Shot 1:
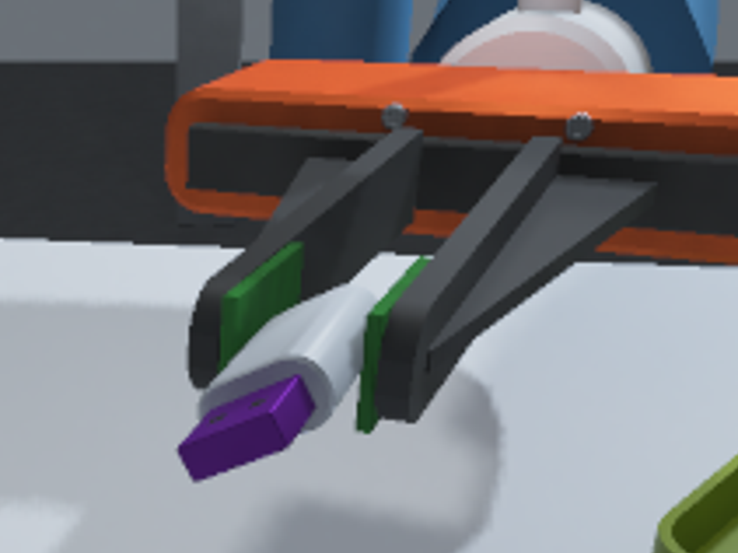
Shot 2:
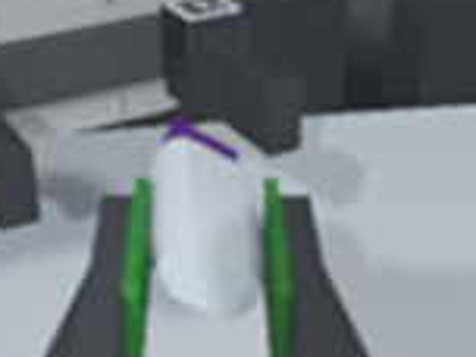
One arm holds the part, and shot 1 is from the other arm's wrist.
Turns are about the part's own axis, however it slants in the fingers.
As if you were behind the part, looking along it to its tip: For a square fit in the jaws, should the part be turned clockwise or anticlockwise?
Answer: Anticlockwise

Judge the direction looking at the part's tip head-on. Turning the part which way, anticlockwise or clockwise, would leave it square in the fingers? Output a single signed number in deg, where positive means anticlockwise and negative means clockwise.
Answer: -30

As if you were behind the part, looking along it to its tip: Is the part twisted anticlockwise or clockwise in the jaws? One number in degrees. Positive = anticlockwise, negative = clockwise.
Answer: -30

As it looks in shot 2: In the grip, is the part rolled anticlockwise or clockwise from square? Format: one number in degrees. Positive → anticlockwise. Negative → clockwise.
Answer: -30

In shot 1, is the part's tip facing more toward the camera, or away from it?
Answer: Toward
